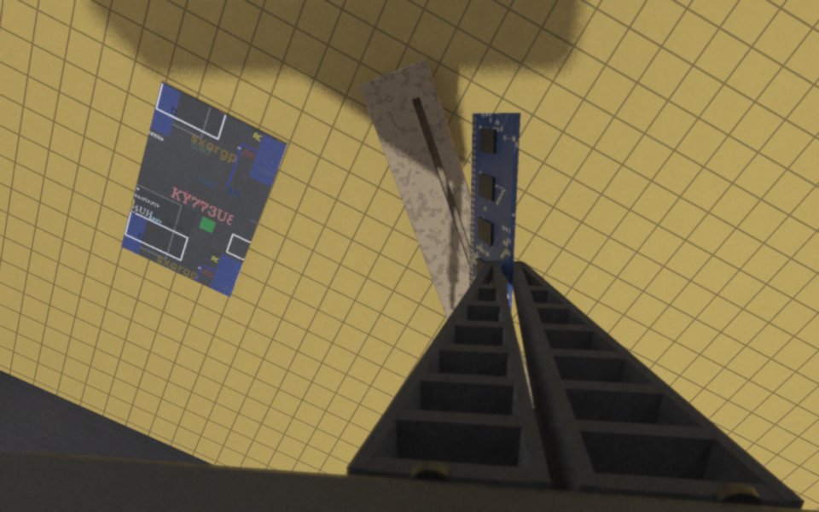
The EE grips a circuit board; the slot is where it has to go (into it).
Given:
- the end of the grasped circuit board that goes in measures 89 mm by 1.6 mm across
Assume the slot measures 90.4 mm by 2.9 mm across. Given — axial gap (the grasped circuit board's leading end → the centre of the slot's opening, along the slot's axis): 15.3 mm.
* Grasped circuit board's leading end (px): (471, 244)
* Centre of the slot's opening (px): (455, 215)
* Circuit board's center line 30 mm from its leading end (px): (507, 269)
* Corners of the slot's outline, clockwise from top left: (412, 102), (420, 99), (492, 312), (485, 314)
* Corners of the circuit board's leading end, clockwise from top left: (472, 120), (476, 120), (471, 351), (467, 352)
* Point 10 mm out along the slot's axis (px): (455, 224)
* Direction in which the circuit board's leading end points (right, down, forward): [-0.23, -0.27, 0.93]
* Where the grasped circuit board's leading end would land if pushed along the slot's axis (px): (471, 229)

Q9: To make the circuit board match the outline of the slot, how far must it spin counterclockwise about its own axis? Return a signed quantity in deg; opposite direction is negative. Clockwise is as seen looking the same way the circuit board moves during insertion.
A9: 20

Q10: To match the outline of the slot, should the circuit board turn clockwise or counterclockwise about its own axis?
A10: Counterclockwise

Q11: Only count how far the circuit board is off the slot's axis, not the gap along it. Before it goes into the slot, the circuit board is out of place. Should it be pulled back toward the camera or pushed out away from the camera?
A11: Pulled back

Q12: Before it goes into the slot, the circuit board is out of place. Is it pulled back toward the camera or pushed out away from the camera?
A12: Pushed out

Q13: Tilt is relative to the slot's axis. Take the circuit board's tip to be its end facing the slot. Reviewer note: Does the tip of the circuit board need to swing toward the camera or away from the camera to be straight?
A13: The tip needs to swing 6° toward the camera.

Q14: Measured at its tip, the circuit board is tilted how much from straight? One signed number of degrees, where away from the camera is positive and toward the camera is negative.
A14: +6°

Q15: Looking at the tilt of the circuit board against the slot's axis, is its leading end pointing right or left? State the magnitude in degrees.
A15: Left, 19 deg
